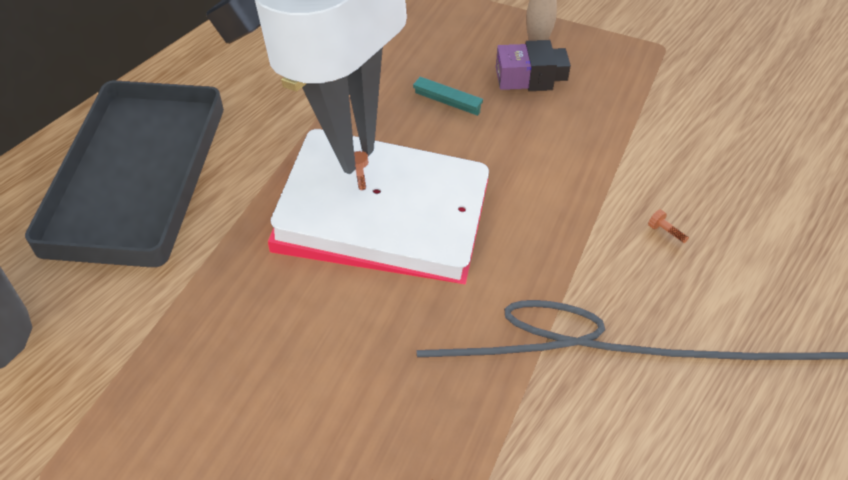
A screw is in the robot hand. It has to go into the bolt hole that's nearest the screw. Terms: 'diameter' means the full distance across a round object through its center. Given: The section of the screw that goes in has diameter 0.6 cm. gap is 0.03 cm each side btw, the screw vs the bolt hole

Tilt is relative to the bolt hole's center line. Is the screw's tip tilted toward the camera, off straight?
Yes.
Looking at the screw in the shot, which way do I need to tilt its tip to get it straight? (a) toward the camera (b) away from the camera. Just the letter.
b
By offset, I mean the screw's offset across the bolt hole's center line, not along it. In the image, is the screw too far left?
Yes
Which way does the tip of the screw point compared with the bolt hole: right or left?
Right
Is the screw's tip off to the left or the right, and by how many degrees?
The right, 8.6°
